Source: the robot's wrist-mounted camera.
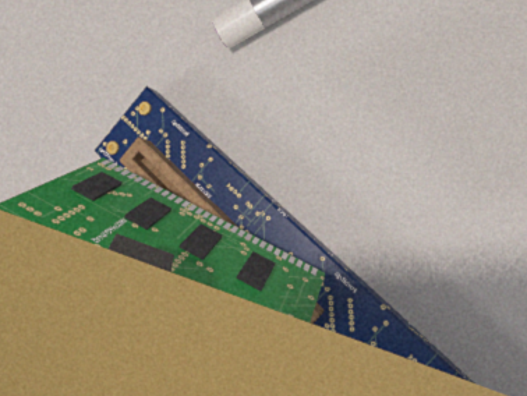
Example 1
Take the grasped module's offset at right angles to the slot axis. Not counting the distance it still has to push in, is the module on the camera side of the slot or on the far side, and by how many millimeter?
On the camera side, 3.7 mm.
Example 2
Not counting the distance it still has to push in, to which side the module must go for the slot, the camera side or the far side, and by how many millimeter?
To the far side, 3.7 mm.
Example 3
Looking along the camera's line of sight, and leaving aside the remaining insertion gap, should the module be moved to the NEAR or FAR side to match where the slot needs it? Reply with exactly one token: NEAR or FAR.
FAR
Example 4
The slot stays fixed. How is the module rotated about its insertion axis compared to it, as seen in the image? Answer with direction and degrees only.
counterclockwise 13.3 degrees
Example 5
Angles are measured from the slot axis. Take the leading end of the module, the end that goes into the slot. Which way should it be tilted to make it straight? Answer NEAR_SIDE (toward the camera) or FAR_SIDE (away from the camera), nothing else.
NEAR_SIDE
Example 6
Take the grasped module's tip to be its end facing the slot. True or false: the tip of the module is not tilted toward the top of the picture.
False
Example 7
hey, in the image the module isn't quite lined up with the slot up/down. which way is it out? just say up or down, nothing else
up
